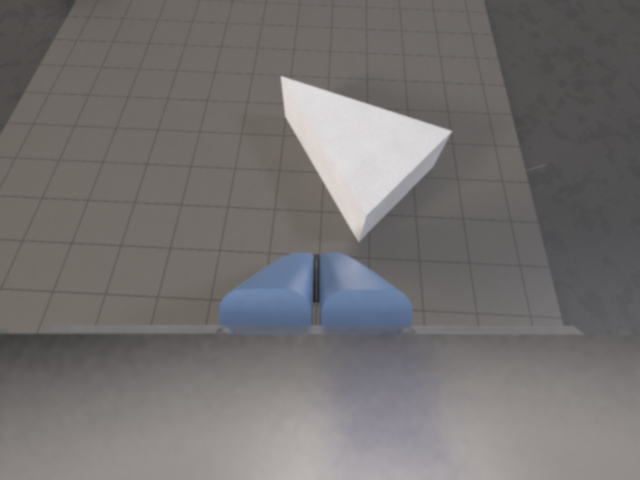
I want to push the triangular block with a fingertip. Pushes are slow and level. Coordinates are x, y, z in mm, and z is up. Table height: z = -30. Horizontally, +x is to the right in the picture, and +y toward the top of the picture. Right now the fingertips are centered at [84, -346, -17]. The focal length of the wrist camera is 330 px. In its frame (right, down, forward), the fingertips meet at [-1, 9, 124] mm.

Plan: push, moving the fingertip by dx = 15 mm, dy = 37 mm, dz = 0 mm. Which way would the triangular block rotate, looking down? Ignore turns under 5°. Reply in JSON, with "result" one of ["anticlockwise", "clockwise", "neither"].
{"result": "anticlockwise"}
